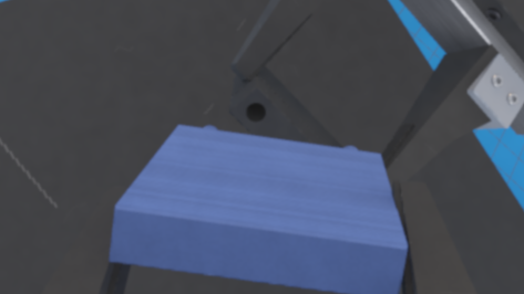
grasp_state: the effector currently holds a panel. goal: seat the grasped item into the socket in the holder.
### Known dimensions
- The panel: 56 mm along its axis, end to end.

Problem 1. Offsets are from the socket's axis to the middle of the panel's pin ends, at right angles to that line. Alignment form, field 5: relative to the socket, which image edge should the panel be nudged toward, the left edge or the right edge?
Right edge
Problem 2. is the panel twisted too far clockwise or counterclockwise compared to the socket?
counterclockwise
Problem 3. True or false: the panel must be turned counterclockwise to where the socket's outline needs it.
False
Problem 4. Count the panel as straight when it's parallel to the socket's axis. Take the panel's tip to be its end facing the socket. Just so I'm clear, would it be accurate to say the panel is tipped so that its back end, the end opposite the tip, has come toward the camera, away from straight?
Yes
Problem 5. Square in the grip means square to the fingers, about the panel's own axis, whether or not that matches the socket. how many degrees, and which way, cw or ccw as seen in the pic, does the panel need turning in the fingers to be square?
9° ccw
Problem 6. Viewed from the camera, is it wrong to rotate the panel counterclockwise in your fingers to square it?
No
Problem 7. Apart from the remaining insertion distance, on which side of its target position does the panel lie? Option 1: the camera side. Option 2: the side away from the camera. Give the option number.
1
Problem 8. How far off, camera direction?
6.6 mm too close to the camera.
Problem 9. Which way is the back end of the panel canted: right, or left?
It's canted left.
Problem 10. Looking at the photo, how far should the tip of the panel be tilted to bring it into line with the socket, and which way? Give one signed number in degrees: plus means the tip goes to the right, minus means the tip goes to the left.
-5°
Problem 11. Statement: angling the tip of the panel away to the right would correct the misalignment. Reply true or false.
false
